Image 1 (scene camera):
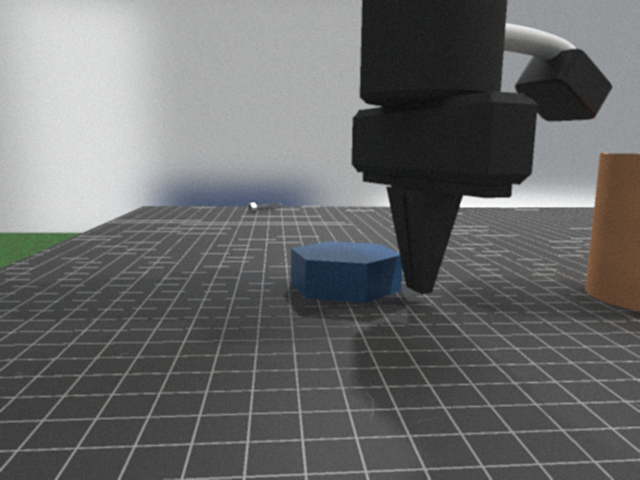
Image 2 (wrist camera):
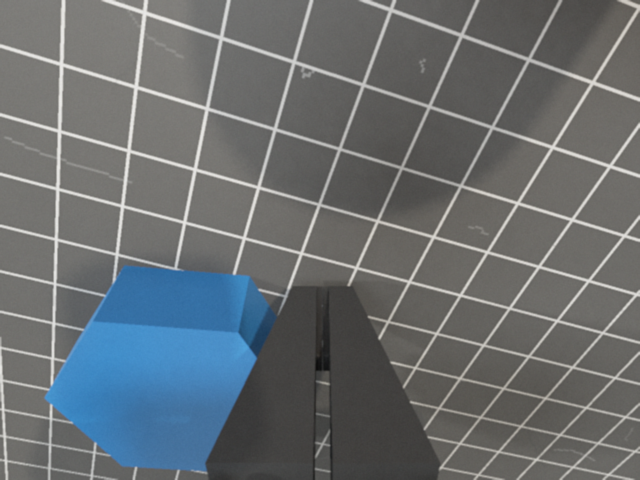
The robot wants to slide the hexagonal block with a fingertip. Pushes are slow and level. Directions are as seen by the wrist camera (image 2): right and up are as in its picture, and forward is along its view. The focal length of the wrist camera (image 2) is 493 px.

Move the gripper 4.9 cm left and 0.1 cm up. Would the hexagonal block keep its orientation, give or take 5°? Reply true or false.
false
